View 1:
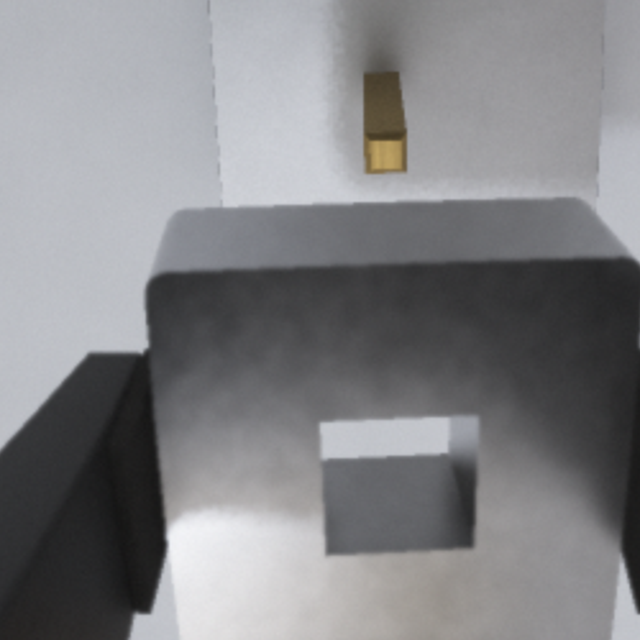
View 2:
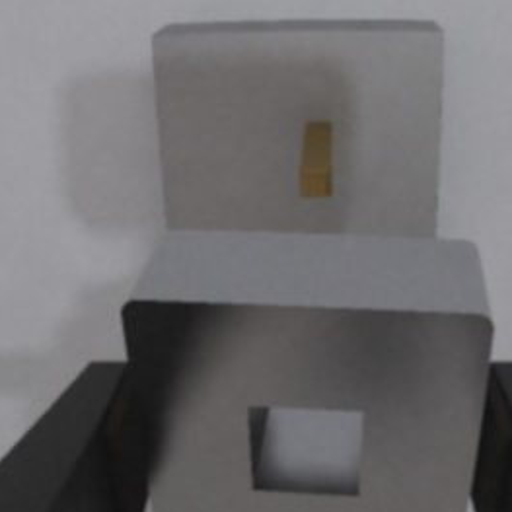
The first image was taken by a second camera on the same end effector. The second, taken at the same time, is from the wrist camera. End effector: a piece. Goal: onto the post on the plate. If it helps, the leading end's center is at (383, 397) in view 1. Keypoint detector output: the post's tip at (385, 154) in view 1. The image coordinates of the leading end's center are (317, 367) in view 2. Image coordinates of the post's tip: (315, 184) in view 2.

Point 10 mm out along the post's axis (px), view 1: (387, 175)
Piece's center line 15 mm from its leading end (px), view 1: (398, 477)
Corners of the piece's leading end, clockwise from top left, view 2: (158, 228), (480, 239), (451, 483), (185, 468)
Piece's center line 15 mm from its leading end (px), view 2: (306, 442)
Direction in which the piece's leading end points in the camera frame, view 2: [0.09, -0.53, 0.84]
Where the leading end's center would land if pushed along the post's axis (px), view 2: (323, 183)
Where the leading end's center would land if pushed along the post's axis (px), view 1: (374, 156)
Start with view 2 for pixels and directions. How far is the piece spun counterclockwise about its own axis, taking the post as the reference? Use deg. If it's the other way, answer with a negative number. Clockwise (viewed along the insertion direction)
-1
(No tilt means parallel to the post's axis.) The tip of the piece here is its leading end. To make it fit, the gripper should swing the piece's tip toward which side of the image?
Left
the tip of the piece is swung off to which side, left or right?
right
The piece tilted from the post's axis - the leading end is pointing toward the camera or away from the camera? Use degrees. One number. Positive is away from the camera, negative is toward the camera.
-4
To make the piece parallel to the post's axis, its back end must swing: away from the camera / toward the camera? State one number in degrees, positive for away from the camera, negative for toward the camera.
-4
